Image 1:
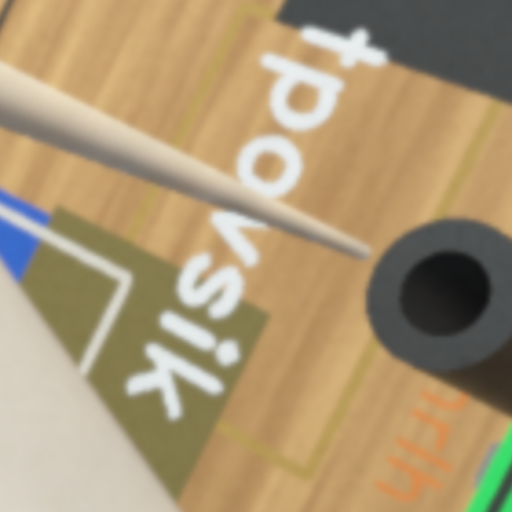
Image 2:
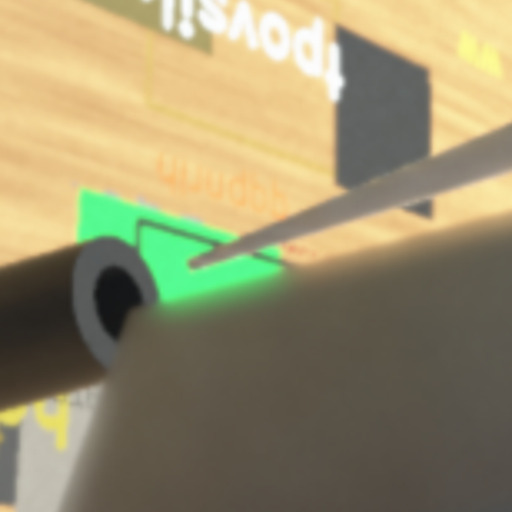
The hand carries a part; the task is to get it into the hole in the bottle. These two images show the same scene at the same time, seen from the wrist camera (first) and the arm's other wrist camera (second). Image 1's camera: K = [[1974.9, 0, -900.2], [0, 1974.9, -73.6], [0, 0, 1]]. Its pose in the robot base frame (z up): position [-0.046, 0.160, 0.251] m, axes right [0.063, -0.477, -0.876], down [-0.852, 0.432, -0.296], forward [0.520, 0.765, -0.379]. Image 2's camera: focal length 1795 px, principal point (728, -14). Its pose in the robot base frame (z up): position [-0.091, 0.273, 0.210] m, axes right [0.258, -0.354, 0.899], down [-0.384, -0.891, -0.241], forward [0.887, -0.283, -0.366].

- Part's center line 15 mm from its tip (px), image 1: (197, 180)
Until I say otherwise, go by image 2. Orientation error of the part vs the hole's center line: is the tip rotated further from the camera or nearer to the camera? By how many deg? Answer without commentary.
Further, 3°
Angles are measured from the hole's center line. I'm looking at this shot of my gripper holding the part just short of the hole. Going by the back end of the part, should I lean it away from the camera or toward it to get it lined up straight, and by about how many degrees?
Away from the camera, 3°
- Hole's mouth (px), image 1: (444, 293)
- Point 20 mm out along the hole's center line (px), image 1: (242, 184)
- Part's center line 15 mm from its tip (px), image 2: (359, 203)
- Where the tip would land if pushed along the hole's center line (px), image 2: (118, 286)
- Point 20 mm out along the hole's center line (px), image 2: (352, 236)
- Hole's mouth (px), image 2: (119, 304)
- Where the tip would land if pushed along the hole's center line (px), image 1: (425, 285)
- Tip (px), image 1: (363, 252)
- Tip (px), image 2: (191, 264)
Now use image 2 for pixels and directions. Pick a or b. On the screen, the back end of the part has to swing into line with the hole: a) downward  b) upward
a
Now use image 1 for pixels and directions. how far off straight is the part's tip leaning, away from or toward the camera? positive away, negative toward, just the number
-2°
